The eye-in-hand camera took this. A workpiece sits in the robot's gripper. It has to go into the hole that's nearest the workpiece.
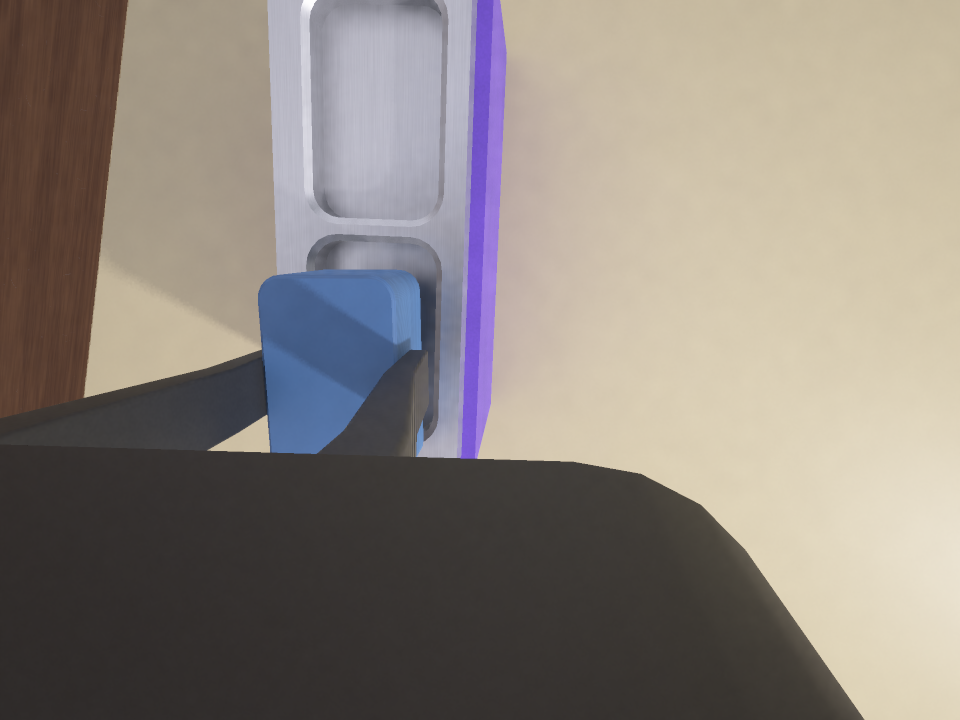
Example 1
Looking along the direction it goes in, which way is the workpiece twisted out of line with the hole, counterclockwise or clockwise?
It's twisted 2° counterclockwise out of line.
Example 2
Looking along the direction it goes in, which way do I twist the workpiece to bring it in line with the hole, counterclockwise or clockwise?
Twist it 2° clockwise.
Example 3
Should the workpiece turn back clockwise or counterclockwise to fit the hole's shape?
clockwise
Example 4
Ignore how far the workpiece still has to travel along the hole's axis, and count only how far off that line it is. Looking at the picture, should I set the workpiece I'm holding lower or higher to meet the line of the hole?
higher
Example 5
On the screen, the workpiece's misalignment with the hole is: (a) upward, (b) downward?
(b) downward
